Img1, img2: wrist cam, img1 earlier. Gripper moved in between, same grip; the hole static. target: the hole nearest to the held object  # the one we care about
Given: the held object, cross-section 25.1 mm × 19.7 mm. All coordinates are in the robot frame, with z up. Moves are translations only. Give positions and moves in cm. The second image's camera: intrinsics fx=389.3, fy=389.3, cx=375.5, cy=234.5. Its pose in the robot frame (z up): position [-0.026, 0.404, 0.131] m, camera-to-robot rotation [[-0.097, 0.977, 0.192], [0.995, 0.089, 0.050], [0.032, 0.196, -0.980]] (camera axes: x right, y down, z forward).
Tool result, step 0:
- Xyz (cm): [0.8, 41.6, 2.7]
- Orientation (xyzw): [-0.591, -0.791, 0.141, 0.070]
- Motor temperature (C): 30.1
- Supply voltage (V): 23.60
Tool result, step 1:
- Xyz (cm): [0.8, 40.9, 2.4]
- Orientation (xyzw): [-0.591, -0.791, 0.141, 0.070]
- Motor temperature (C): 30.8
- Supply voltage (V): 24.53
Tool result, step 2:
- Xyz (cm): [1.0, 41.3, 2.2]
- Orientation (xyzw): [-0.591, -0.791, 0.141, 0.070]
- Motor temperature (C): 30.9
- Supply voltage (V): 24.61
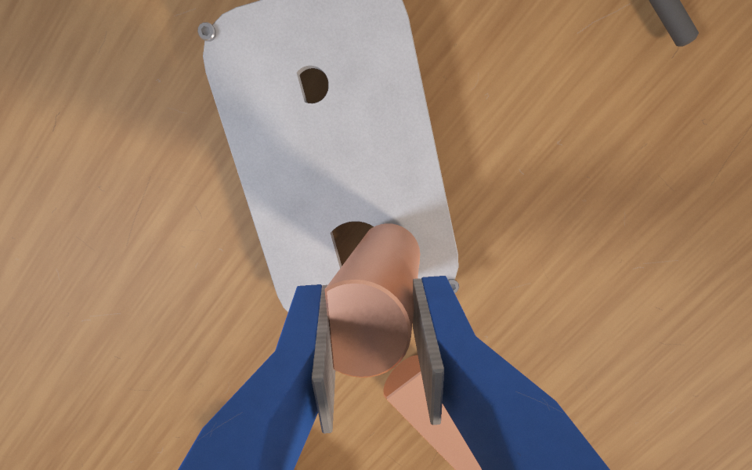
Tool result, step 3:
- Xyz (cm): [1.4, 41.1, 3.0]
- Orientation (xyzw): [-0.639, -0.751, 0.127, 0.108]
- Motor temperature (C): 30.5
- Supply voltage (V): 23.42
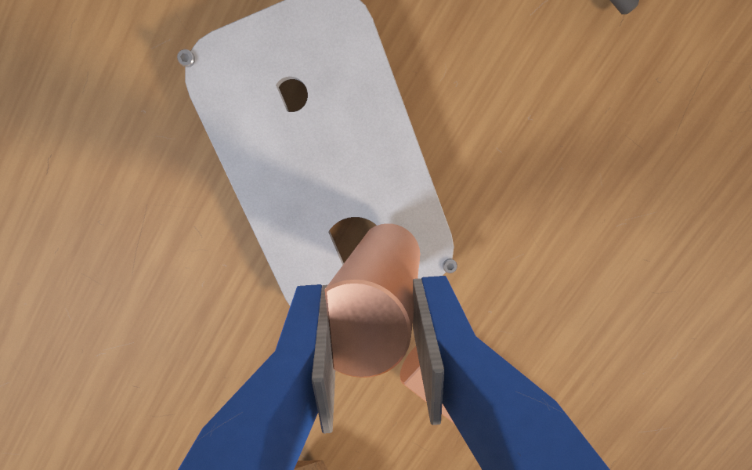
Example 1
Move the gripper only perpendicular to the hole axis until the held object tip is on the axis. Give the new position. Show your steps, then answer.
Now at [1.4, 41.1, 3.0]
Move by [0.1, -1.4, 0.0]
x: 1.4 + 0.1 = 1.5
y: 41.1 - 1.4 = 39.7
z: 3.0 + 0.0 = 3.0
=> [1.5, 39.7, 3.0]
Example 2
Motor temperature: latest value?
30.5 C
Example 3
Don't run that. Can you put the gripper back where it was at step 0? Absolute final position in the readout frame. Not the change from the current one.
[0.8, 41.6, 2.7]
